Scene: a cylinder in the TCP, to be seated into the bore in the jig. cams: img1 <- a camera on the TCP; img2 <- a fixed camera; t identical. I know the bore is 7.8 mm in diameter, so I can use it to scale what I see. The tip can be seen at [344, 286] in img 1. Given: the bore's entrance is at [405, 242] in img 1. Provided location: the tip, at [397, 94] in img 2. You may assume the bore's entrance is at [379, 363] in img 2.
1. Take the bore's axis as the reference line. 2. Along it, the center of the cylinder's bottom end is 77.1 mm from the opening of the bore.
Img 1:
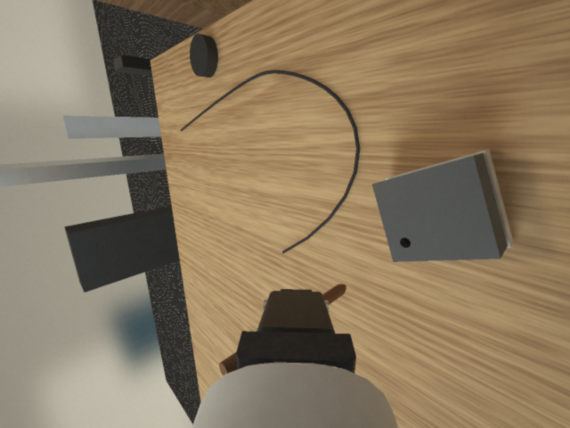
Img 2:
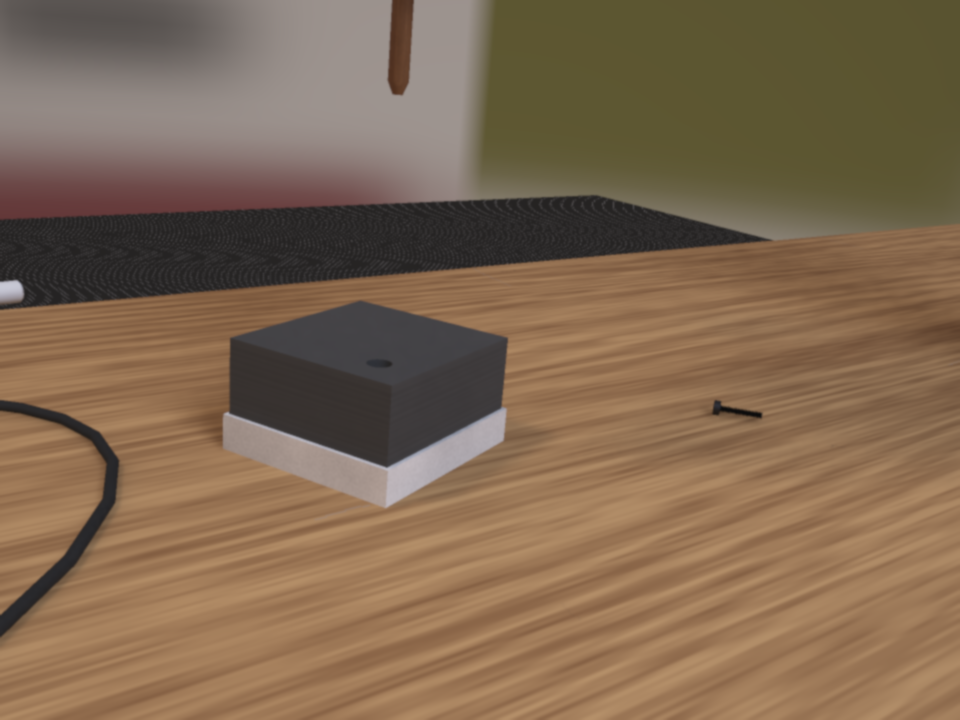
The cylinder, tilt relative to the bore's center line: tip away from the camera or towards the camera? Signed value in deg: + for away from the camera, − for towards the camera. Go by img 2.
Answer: 0
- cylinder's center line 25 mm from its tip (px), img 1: [313, 308]
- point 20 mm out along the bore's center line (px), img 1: [392, 251]
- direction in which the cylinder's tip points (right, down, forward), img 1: [0.72, -0.22, 0.66]
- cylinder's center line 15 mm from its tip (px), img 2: [400, 36]
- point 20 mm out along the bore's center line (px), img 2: [383, 297]
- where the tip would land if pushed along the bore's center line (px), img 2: [382, 364]
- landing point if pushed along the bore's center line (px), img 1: [405, 244]
